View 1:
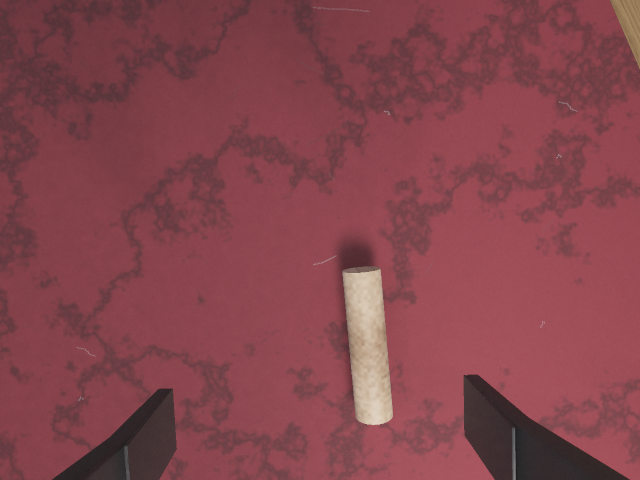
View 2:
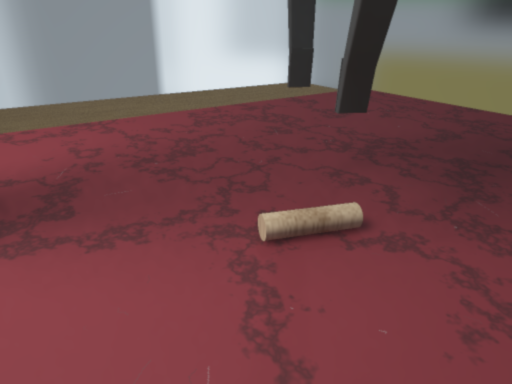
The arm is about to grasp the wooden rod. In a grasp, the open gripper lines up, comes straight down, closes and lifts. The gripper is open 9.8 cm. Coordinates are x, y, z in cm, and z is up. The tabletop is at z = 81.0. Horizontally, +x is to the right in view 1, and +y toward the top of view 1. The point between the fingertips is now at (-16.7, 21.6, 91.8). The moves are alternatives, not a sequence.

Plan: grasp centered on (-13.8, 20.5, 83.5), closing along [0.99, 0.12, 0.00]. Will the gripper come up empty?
Yes.

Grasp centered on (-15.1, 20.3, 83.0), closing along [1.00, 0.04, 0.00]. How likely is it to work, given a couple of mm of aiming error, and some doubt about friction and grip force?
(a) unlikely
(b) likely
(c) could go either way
a

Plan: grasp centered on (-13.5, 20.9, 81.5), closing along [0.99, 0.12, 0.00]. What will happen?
It's held firmly, and lifts cleanly.
